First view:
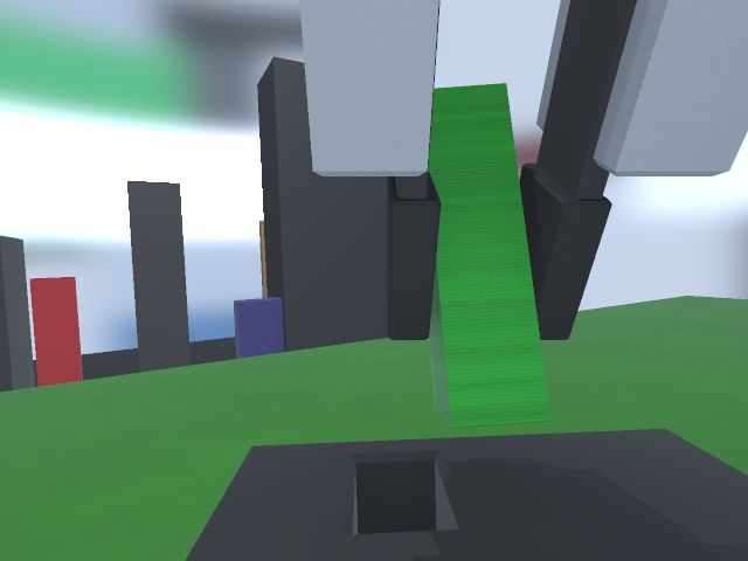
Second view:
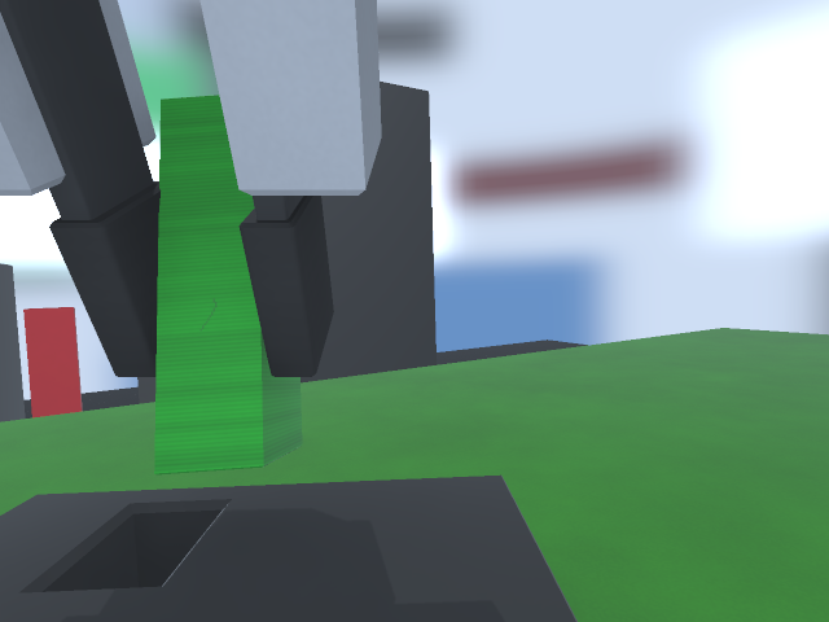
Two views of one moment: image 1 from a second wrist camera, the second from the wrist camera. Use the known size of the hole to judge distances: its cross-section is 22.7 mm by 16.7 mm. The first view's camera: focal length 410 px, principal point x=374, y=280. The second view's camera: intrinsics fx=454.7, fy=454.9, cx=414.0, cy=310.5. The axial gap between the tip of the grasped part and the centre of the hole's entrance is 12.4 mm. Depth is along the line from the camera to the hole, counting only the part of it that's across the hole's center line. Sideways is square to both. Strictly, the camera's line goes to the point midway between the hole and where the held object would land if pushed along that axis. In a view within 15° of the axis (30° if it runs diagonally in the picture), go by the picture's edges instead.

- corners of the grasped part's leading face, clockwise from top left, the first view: x=434, y=407, x=508, y=402, x=551, y=421, x=452, y=428
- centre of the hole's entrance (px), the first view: x=399, y=485

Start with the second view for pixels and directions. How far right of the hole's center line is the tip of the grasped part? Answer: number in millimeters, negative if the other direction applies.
14.7

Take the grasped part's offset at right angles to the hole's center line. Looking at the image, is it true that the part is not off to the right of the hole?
No

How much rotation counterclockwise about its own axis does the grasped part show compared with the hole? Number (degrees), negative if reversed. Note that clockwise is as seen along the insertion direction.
-1.6

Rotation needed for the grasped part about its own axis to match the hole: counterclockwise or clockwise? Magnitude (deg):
counterclockwise, 1.6°
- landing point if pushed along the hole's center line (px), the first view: x=485, y=479
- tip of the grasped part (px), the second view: x=238, y=458
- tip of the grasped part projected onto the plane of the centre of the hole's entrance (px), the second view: x=242, y=531
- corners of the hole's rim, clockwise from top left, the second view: x=36, y=585, x=133, y=506, x=222, y=502, x=158, y=580

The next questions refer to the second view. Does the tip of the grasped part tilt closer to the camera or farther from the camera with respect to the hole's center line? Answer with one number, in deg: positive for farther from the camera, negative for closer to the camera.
-12.0

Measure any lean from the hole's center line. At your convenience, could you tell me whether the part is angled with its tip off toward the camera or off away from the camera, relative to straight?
Toward
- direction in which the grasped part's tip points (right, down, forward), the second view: [0.07, 0.99, -0.15]
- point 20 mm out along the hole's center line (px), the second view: x=135, y=418
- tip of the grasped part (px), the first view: x=484, y=413
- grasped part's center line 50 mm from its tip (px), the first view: x=456, y=157
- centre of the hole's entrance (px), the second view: x=143, y=537
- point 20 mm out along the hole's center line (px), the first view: x=396, y=377
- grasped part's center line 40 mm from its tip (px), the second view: x=236, y=227

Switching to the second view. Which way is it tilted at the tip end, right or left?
left

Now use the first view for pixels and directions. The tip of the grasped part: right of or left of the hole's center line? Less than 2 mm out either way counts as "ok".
right

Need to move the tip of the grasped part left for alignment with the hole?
yes

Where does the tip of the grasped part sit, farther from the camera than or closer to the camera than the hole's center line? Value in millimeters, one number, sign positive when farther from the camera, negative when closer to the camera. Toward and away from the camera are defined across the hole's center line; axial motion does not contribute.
3.5
